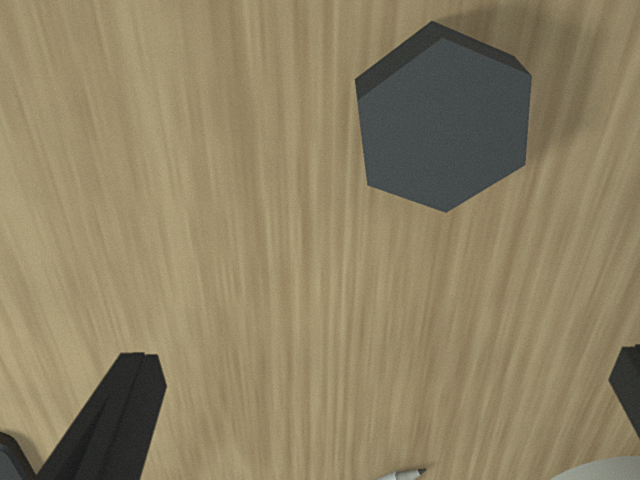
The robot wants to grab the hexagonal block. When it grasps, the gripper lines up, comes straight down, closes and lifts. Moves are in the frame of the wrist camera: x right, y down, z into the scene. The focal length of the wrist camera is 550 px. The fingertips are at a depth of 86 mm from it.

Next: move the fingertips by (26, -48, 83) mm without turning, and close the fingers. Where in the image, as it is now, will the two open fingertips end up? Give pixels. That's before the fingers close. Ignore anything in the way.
(325, 150) and (555, 144)

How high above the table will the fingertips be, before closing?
7 mm

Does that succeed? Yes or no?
Yes
